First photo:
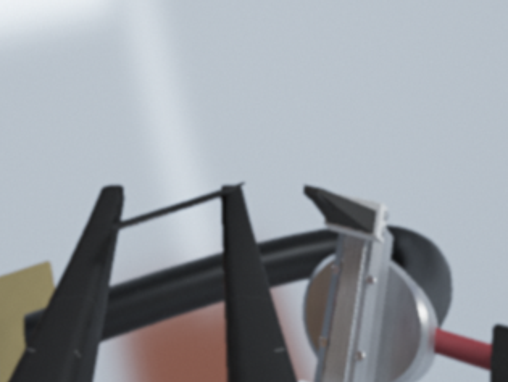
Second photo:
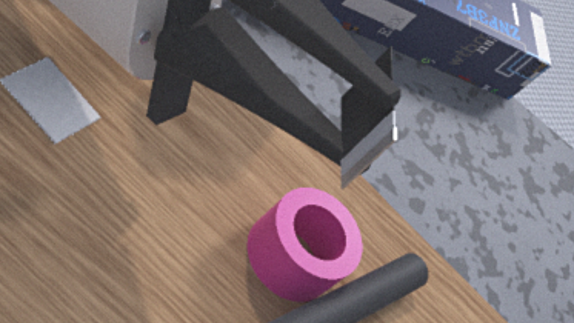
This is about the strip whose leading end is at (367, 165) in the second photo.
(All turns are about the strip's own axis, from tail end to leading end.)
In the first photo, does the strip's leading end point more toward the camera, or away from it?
Away
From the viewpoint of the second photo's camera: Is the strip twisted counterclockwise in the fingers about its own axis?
No
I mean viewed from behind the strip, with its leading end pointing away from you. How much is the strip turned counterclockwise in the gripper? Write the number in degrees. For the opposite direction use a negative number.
17
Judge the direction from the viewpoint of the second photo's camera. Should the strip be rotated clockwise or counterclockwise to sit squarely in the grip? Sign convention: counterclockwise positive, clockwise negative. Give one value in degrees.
17
